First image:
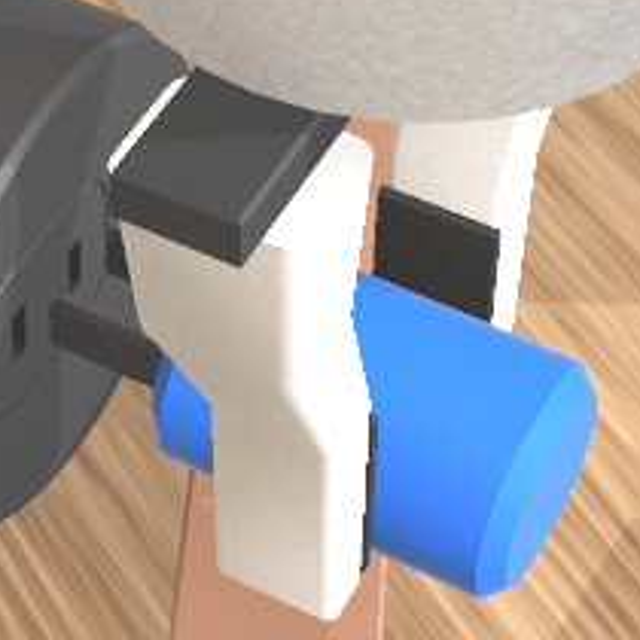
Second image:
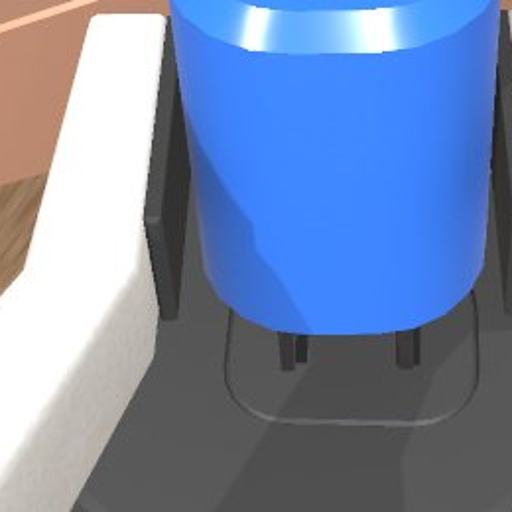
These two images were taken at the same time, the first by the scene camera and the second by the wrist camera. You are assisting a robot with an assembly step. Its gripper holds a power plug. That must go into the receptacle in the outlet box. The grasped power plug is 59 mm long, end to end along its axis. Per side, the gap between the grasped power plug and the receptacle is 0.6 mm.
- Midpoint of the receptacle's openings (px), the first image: [47, 299]
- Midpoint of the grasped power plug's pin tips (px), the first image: [80, 284]
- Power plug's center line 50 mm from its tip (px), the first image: [478, 456]
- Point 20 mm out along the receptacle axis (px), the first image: [197, 364]
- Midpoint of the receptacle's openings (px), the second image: [352, 335]
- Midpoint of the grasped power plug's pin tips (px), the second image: [347, 347]
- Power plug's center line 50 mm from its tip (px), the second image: [335, 12]
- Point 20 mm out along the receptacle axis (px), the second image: [348, 223]
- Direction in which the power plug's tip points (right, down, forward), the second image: [0.03, 0.75, 0.66]
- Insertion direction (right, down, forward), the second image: [0.03, 0.74, 0.67]
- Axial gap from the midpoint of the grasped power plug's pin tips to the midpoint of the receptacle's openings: 4 mm
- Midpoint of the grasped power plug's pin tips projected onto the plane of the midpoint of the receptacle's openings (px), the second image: [347, 369]
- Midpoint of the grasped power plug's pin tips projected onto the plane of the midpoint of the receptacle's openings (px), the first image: [48, 270]
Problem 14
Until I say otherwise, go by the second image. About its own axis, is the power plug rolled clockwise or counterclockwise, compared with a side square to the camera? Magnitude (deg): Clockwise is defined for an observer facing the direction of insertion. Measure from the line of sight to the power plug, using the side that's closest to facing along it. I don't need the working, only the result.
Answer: Clockwise, 1.5°
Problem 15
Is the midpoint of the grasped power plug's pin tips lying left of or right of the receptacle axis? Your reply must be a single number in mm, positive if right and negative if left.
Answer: -1
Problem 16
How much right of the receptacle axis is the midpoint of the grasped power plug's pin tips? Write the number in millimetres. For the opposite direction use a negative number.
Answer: -1
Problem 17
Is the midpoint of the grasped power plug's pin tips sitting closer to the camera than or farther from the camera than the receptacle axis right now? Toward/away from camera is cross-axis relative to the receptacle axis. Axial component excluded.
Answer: Closer
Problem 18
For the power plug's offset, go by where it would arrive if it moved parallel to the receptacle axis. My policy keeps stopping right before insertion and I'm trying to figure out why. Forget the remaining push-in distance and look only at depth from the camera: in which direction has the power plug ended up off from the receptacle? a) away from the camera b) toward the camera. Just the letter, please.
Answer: b
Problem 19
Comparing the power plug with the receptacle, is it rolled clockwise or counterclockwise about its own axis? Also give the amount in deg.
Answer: Counterclockwise, 2.2°
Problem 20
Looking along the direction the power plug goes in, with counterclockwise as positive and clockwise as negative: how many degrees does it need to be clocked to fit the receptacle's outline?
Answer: -2.2°
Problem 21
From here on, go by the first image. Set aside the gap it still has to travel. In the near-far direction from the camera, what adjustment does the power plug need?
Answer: Move it farther from the camera.
